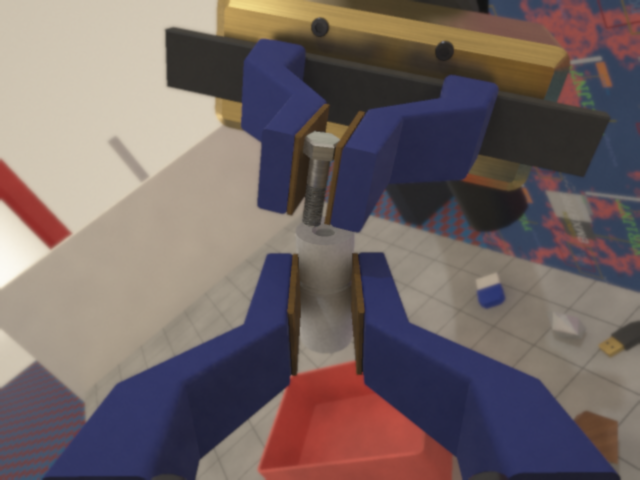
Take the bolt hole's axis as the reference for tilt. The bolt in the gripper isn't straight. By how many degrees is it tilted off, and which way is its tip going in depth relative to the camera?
2°, tip away from the camera
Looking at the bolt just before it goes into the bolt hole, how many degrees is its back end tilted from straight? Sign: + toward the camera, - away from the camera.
+2°
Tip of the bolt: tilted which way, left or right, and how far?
8° to the left
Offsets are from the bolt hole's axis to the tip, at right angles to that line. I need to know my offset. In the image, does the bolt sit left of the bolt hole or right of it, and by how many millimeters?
Left of it, 2.8 mm
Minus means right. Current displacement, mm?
2.8 mm
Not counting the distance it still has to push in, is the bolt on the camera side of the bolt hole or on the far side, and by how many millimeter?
On the camera side, 8.8 mm.
